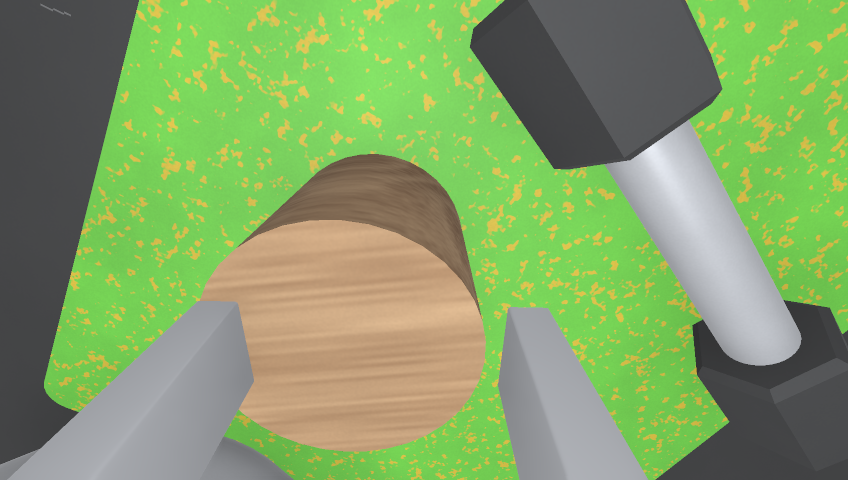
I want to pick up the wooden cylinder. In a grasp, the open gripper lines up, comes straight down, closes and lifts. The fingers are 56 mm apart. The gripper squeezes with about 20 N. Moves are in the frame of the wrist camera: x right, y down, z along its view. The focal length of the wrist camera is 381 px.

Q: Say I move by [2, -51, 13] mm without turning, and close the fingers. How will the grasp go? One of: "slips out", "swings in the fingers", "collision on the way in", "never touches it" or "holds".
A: never touches it

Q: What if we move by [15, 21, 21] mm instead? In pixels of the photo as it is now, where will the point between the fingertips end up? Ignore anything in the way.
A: [441, 400]

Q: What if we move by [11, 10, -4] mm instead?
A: [425, 402]

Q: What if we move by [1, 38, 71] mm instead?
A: [399, 392]
